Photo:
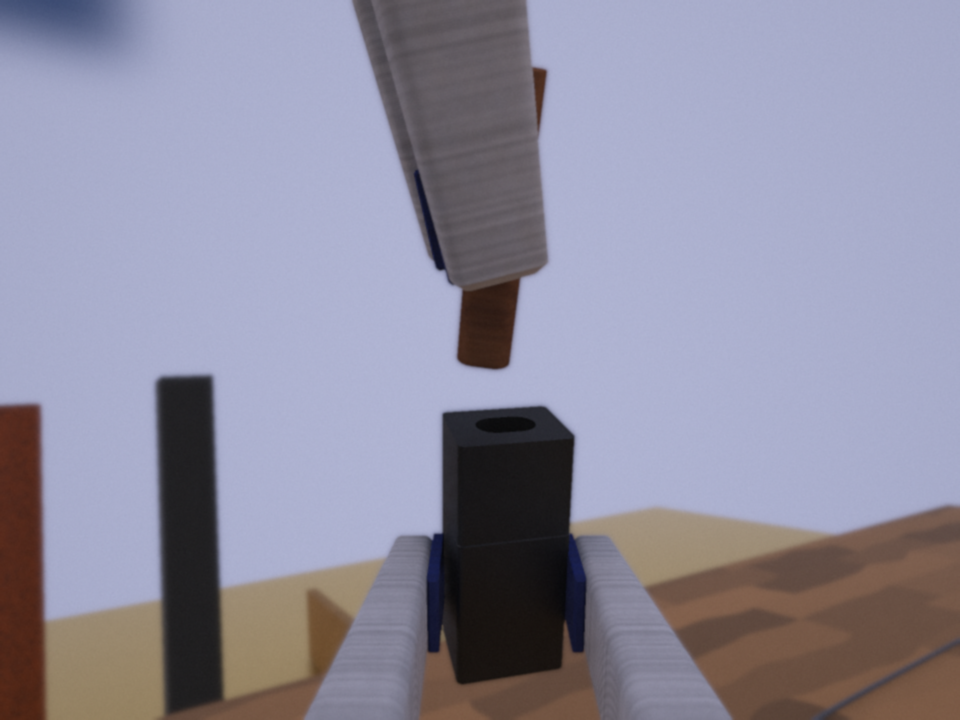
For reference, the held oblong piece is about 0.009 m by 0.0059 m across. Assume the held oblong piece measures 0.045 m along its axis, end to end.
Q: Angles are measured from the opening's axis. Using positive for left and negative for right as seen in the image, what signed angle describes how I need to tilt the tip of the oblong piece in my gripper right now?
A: -5°

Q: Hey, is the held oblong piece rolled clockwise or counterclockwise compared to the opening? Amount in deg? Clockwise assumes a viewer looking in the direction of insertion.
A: Clockwise, 19 degrees

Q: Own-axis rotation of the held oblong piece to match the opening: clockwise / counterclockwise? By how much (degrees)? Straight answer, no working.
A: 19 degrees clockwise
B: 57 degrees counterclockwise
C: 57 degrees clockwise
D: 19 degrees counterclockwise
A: D

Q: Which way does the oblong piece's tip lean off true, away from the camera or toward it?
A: Away

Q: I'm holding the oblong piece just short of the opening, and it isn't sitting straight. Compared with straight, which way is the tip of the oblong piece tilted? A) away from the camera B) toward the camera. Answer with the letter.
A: A

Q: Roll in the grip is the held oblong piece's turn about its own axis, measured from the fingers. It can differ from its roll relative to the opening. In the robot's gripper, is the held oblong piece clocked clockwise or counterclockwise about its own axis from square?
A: Clockwise

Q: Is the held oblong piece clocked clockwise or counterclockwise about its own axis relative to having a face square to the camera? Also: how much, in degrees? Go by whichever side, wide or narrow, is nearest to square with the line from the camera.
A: Clockwise, 3 degrees

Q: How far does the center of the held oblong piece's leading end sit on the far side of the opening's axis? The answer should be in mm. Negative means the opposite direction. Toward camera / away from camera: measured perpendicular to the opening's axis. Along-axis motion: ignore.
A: +4.8

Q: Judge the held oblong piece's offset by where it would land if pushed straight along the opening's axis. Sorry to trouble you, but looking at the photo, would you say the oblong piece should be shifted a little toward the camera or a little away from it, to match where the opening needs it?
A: toward
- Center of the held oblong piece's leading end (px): [483, 359]
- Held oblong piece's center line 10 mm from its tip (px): [488, 305]
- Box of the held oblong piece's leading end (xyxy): [456, 349, 509, 369]
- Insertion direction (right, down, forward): [-0.01, 0.96, 0.26]
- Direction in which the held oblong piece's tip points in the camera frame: [-0.09, 0.86, 0.50]
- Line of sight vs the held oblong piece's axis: 60 degrees
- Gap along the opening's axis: 9.7 mm
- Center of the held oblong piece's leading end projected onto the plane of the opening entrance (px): [482, 413]
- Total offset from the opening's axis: 6.2 mm
